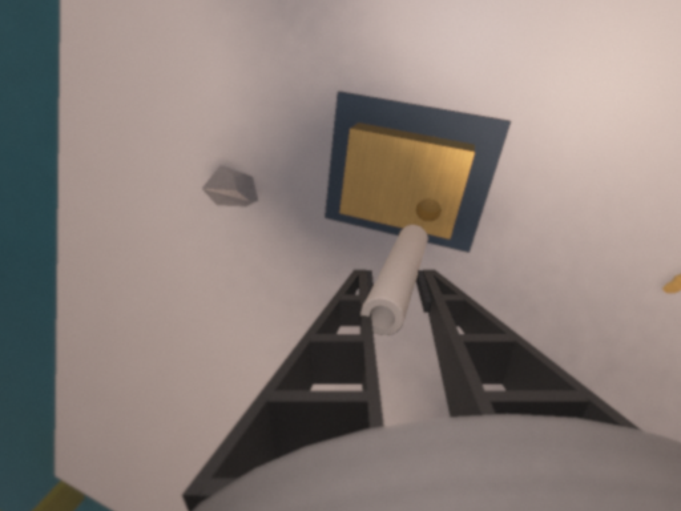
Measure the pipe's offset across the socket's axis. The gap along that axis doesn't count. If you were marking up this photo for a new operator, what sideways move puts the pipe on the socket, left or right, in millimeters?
Right, 3 mm
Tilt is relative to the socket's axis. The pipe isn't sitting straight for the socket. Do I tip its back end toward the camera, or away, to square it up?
Away
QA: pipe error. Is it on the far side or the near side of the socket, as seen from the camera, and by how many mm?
Near side, 2 mm
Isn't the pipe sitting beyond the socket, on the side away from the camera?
No
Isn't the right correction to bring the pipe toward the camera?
No
